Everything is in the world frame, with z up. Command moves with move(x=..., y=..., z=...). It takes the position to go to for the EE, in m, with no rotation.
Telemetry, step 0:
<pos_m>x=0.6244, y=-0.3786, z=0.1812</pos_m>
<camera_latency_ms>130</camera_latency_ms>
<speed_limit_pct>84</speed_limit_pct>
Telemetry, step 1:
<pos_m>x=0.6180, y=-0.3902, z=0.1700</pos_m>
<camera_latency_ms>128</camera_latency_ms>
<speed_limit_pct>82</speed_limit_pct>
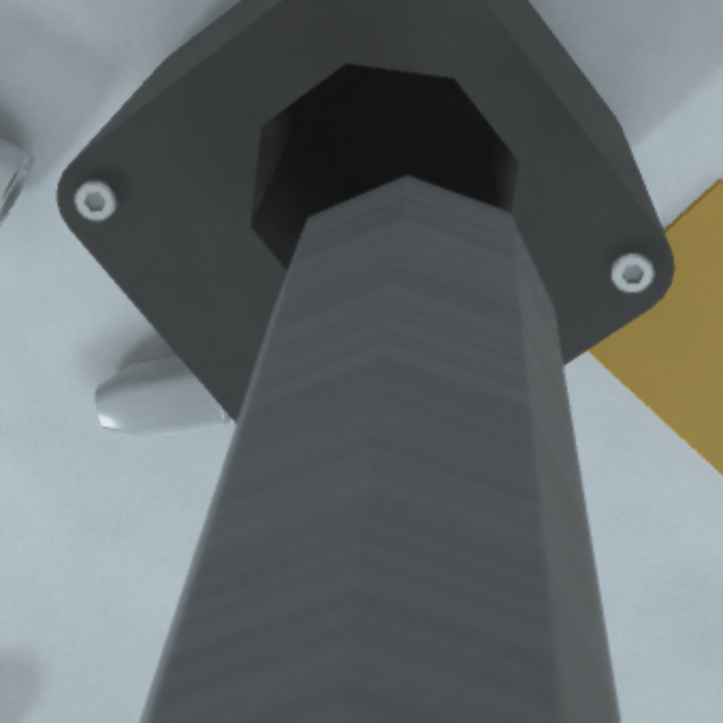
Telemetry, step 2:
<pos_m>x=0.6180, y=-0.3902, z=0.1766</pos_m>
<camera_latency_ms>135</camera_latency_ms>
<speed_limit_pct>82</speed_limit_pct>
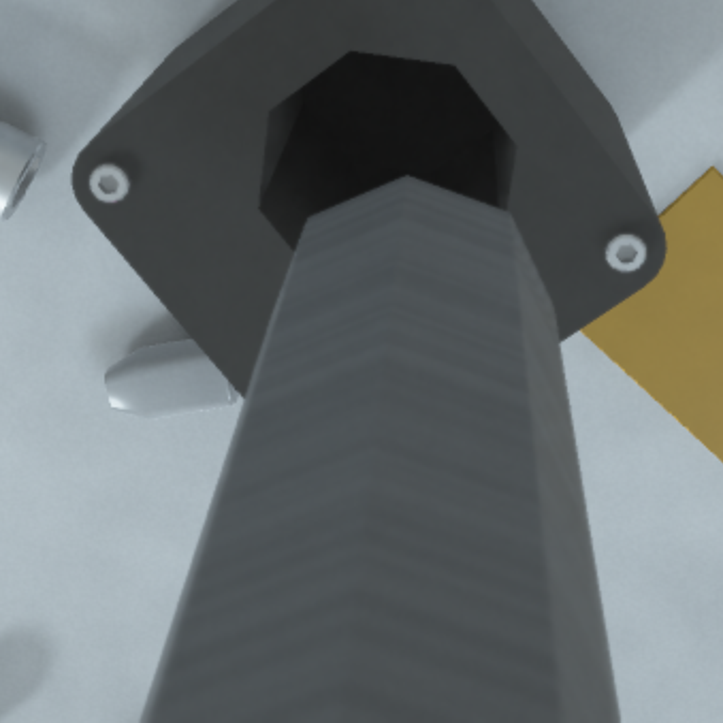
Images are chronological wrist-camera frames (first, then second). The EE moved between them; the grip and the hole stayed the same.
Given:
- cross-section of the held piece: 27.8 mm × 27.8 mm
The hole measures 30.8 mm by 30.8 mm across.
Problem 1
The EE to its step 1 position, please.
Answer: move(x=0.6180, y=-0.3902, z=0.1700)

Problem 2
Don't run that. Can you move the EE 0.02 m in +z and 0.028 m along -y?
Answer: move(x=0.6180, y=-0.4182, z=0.1966)
